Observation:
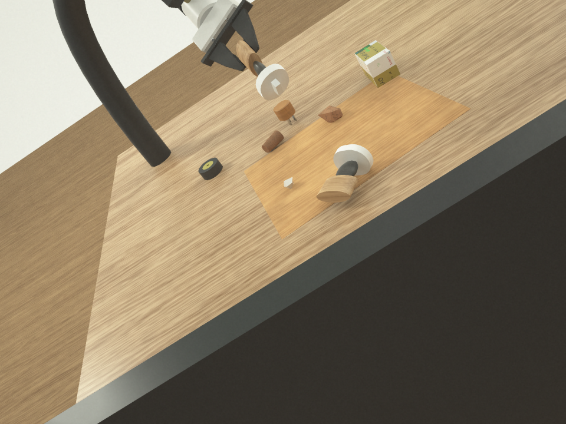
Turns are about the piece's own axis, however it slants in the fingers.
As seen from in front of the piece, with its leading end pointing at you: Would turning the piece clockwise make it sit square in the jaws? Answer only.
no

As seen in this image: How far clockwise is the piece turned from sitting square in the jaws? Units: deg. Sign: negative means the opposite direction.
27

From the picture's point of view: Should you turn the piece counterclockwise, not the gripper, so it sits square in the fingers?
yes

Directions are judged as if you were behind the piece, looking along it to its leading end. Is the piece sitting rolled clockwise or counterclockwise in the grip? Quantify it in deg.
counterclockwise, 27°
